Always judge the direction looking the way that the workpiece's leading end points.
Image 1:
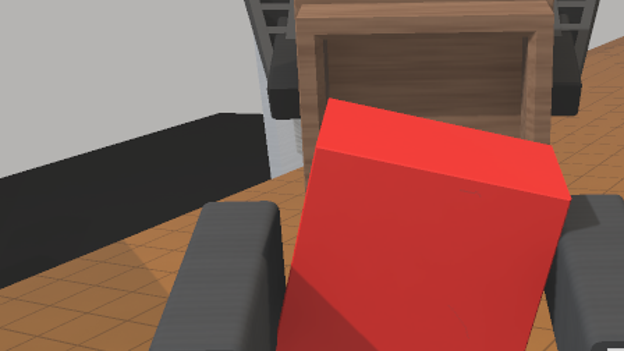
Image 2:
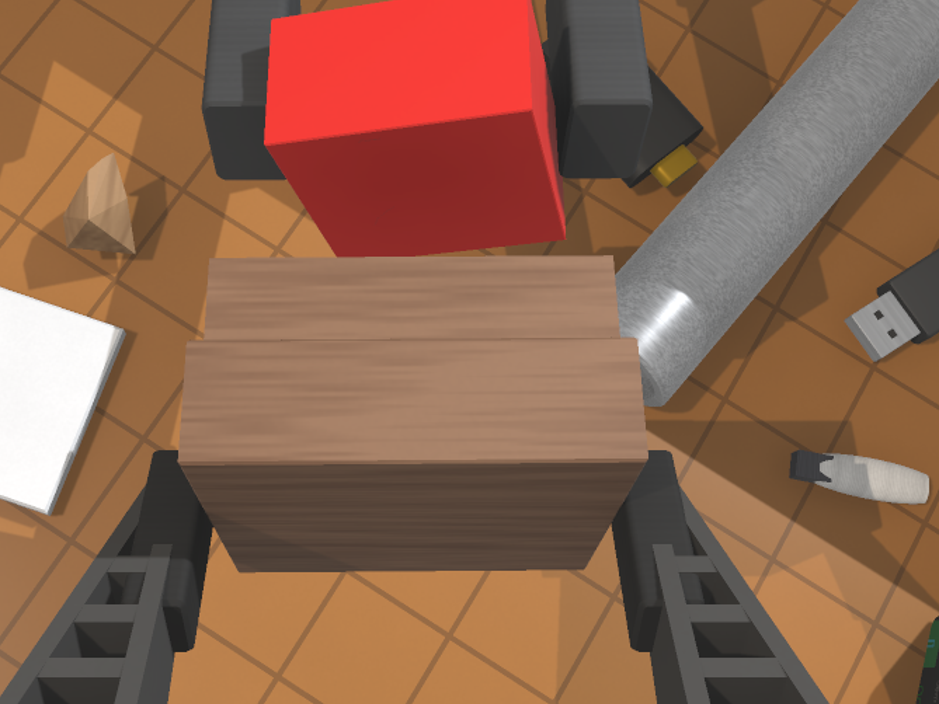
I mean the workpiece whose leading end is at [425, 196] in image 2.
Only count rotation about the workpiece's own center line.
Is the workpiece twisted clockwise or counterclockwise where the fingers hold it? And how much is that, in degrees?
Clockwise, 14°
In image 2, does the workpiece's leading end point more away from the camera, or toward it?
Toward
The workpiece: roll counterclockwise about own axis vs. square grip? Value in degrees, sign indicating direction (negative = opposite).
-14
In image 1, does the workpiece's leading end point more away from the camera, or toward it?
Away
